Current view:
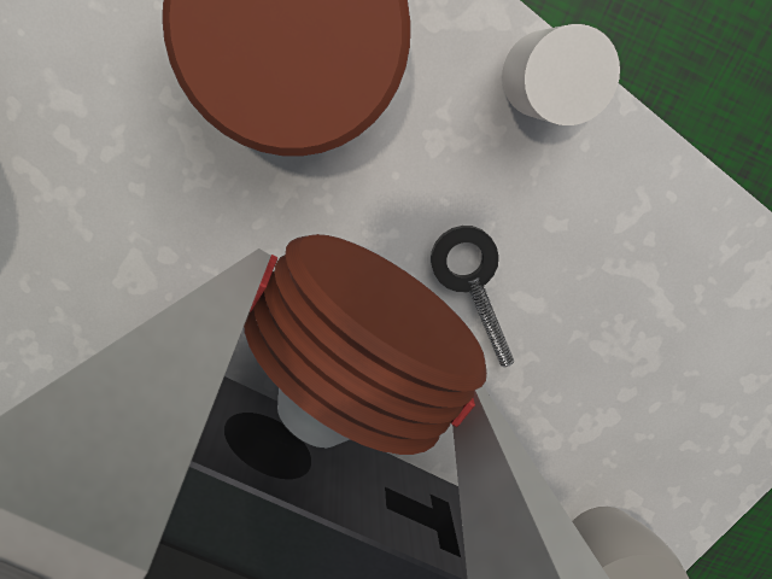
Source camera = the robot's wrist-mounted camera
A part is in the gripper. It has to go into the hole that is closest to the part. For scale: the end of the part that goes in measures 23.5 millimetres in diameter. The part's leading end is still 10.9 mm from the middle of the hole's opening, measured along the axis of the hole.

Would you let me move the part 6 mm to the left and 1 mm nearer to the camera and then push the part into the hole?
Not yet. Swing the part's back end 3.4 degrees to the left and 2.7 degrees further from the camera, pivoting on its tip. Then make that move, and slide it straight in.
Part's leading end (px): (309, 420)
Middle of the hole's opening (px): (268, 444)
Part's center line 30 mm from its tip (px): (374, 329)
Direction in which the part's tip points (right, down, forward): [-0.55, 0.78, 0.30]
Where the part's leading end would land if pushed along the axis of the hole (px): (288, 454)
